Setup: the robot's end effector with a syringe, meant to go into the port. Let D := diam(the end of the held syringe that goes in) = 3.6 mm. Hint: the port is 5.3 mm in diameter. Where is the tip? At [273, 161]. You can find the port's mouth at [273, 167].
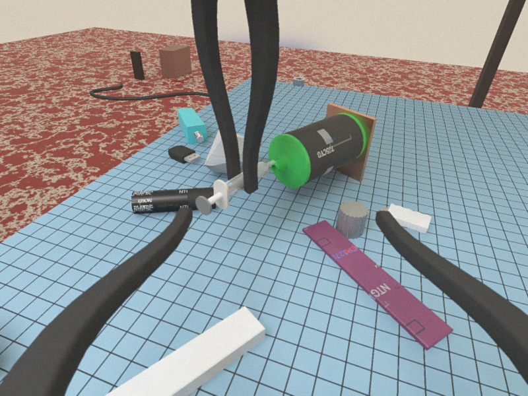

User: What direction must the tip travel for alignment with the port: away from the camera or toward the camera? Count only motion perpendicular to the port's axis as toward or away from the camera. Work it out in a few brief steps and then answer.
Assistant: Tip at [273, 161], port at [273, 167]
Gap along the axis ≈ 11.6 mm
Pushed straight in, it lands at [285, 157]
Its miss has a component of 14.5 px toward the camera
Scale that way ≈ 0.82 px/mm
Offset = 14.5 / 0.82 = 17.7 mm
=> away

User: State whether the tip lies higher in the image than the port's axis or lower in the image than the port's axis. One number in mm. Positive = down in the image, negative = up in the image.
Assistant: -4.2

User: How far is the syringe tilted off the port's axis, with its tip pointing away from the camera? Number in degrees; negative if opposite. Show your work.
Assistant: Tip at [273, 161]
50 mm back along its center line: [227, 190]
If it were straight, that would be at [217, 185]
The difference has a component of 6.0 px toward the camera
At about 0.76 px/mm, that's 6.0 / 0.76 = 7.9 mm
Its back end leans asin(7.9 / 50) = 9° that way, so its tip points away from the camera
=> +9

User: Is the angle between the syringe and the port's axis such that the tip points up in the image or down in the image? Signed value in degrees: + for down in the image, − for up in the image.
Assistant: -7
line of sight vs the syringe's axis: 43°
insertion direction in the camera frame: [0.74, -0.36, 0.56]
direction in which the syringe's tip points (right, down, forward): [0.60, -0.44, 0.67]
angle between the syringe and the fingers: 86°
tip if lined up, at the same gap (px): [262, 172]
